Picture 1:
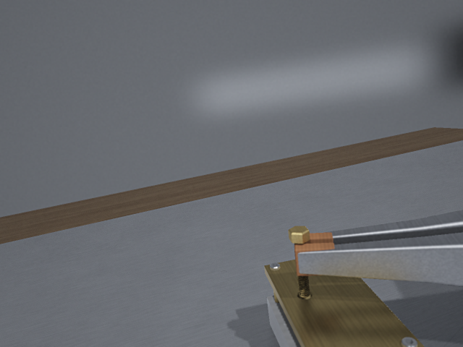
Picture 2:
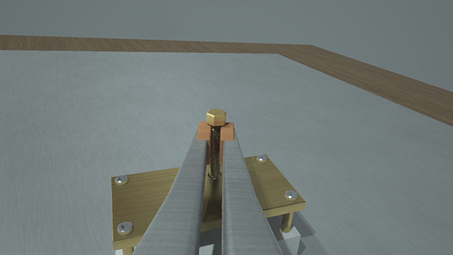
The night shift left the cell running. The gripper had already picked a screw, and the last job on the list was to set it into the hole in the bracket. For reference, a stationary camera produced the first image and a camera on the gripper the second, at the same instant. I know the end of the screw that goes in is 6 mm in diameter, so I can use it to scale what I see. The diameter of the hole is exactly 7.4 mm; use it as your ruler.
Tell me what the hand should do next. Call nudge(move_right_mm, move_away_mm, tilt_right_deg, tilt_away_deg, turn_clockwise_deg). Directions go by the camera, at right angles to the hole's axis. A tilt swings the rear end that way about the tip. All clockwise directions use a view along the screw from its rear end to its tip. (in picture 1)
nudge(0.1, 0.1, 0, 0, 0)
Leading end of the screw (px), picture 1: (304, 294)
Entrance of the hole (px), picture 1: (304, 294)
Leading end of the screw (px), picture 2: (214, 174)
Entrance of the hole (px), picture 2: (214, 174)
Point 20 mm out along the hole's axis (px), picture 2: (215, 143)
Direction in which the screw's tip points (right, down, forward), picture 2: [-0.04, 0.89, 0.45]
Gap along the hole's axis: 0.2 mm
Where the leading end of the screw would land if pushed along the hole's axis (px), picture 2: (214, 174)
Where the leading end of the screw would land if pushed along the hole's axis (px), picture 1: (304, 294)
